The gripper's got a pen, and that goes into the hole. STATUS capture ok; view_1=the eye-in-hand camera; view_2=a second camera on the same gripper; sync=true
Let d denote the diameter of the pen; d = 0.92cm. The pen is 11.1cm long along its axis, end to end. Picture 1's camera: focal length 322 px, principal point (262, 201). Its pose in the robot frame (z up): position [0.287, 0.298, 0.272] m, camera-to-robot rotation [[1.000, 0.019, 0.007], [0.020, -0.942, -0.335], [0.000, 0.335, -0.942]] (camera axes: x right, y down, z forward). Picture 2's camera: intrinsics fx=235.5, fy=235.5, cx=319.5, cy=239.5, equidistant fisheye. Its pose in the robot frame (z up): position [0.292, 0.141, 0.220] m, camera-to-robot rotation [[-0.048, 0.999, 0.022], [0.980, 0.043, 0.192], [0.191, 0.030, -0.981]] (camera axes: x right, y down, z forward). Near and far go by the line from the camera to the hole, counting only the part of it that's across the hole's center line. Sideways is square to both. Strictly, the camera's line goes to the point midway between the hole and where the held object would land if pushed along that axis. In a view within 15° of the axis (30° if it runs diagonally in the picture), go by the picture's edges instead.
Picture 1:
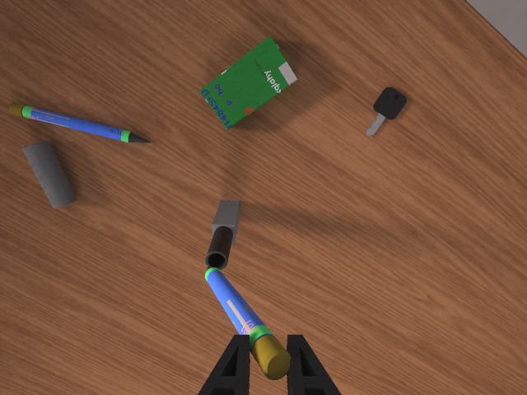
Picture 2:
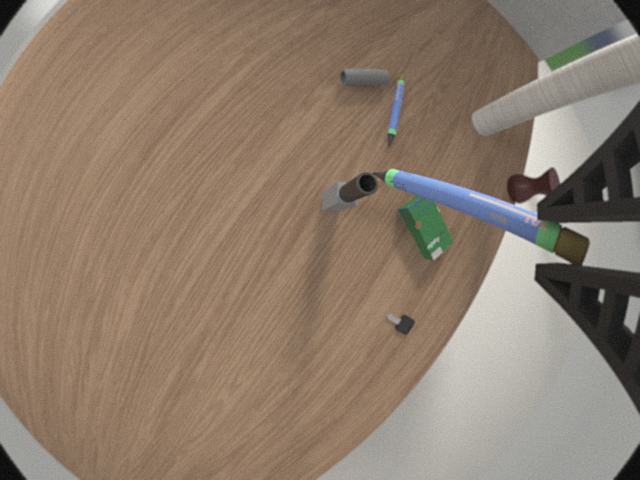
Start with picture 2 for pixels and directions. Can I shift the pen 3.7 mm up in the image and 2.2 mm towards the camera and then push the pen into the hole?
Not yet. That move goes the wrong way. Tilt the pen's tail end 25 degrees up in the image, pivoting on its leading end. Move the pen 3.7 mm down in the image and 2.2 mm towards the camera. Then push it straight in.
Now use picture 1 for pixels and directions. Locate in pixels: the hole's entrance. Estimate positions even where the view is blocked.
(216, 260)
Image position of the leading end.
(207, 267)
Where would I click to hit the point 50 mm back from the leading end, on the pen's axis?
(227, 295)
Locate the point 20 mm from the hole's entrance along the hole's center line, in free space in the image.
(211, 278)
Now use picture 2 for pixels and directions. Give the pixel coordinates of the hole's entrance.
(367, 183)
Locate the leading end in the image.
(372, 173)
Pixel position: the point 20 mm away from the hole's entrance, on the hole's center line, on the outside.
(382, 175)
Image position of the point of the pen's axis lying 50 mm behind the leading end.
(443, 193)
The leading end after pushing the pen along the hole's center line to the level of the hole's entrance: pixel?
(367, 176)
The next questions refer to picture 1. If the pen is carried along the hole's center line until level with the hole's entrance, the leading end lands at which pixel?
(209, 261)
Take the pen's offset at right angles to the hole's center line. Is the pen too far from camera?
Yes
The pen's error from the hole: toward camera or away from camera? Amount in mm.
Away from camera, 1.3 mm.
